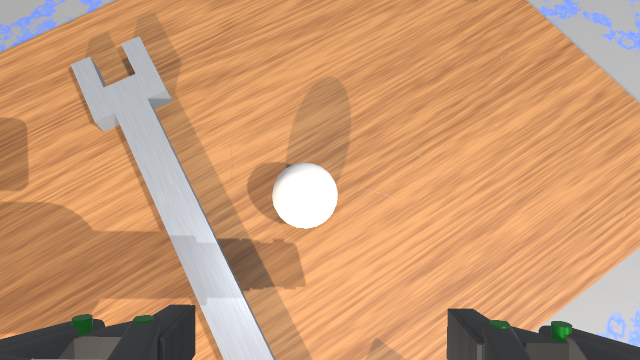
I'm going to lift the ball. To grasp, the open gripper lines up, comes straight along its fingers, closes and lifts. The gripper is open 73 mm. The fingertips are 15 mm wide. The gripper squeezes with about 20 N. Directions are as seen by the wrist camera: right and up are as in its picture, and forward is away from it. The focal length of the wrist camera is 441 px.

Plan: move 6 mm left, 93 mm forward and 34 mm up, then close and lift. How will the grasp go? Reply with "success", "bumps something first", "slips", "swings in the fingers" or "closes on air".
success

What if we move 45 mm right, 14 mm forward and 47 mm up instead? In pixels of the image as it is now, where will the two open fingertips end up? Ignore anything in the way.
(347, 168) and (574, 171)

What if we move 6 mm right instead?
(216, 330) and (468, 334)

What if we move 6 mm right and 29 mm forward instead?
(236, 302) and (441, 305)

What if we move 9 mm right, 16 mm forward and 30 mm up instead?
(235, 221) and (459, 224)

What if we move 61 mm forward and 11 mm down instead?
(235, 306) and (405, 308)

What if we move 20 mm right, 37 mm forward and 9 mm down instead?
(277, 321) and (472, 323)
